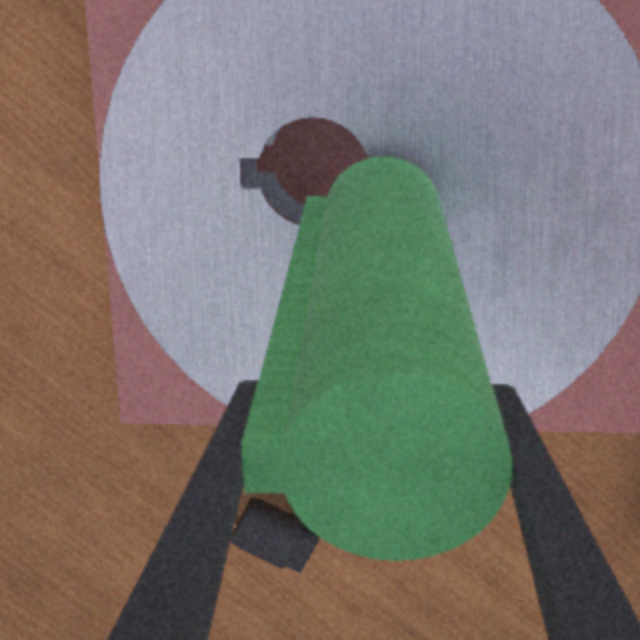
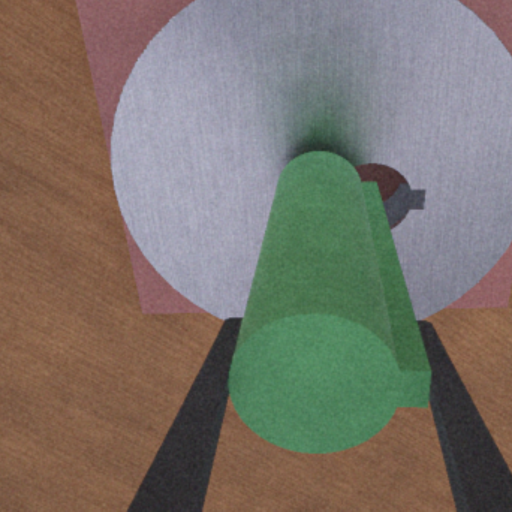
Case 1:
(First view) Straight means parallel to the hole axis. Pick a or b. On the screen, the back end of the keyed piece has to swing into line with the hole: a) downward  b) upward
b

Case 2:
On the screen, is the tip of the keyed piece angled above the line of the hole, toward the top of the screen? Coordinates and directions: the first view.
Yes

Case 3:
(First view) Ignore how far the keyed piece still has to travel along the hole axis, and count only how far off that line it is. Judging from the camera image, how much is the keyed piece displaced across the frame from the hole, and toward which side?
25 mm toward the right

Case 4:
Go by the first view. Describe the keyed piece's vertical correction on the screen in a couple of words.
Move it up

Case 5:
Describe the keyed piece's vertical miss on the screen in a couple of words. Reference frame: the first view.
Too far down
